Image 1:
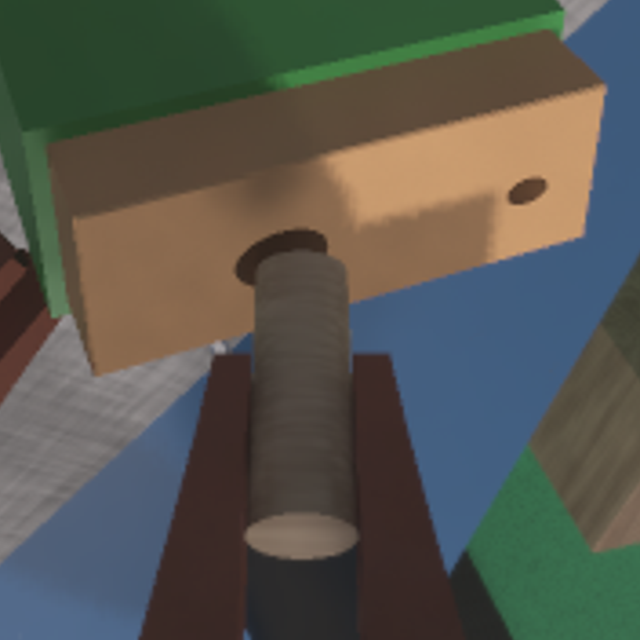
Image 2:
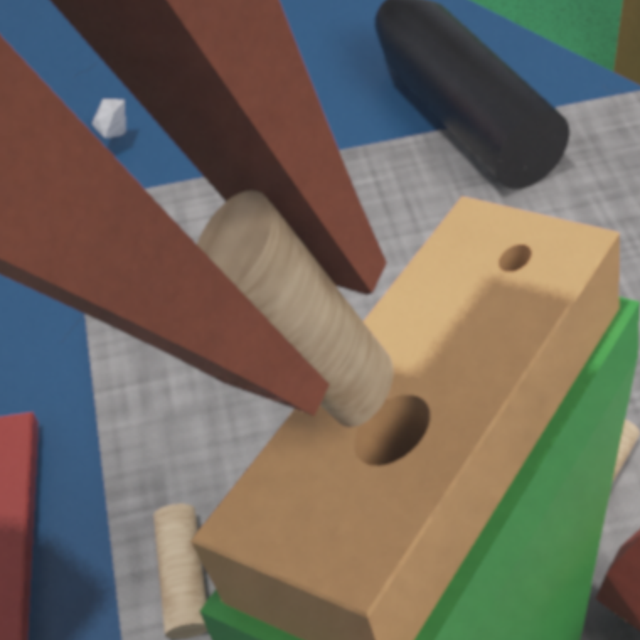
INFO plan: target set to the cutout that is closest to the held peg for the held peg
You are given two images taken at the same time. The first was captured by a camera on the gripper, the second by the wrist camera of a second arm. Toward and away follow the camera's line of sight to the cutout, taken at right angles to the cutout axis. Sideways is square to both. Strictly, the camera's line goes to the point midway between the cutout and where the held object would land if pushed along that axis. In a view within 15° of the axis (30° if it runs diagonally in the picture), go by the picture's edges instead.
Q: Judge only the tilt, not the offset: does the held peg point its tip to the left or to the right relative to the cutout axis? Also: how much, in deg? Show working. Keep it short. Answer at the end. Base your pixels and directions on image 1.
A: Tip at (301, 273)
30 mm back along its center line: (301, 478)
If it were straight, that would be at (407, 456)
The difference has a component of 102.4 px to the left
At about 9.66 px/mm, that's 102.4 / 9.66 = 10.6 mm
Its rear end leans asin(10.6 / 30) = 21° that way, so its tip points to the right
Final answer: 21 degrees right

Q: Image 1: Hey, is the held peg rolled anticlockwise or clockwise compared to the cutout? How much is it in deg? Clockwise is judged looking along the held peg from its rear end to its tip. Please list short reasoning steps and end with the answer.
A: Across its tip, its midline runs from (256, 273) to (346, 273)
Matched to the cutout, that would run from (256, 273) to (346, 273)
So it's rolled about 0°
Final answer: 0 degrees

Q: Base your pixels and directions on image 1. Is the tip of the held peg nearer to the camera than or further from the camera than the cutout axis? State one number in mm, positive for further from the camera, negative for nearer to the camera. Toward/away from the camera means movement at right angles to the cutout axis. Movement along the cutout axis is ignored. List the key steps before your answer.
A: Image 1: tip at (301, 273), cutout at (282, 258)
Image 2: tip at (362, 387), cutout at (392, 429)
Let g be the gap along the axis, d the offset away from image 1's camera, and s the offset to the right in image 1
s ≈ 1.2 mm
In image 1 it looks 2.8 mm out along the axis: 0.72 g + 0.7 d = 2.8
In image 2 it looks -2.4 mm across the axis (right is positive): 0.94 d + 0.34 s = -2.4
Solving: g = 6.8 mm, d = -3.0 mm
Final answer: -3.0
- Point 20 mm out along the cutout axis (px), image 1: (343, 367)
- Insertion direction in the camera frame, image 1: [-0.37, -0.51, 0.77]
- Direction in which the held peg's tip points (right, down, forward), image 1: [0.00, -0.57, 0.82]
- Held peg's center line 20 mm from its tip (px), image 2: (301, 318)
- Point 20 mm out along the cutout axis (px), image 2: (364, 317)
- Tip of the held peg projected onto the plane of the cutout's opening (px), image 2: (371, 421)
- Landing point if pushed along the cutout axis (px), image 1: (282, 239)

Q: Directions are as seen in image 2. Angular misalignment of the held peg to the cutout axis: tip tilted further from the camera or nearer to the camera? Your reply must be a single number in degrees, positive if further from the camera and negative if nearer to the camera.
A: 17
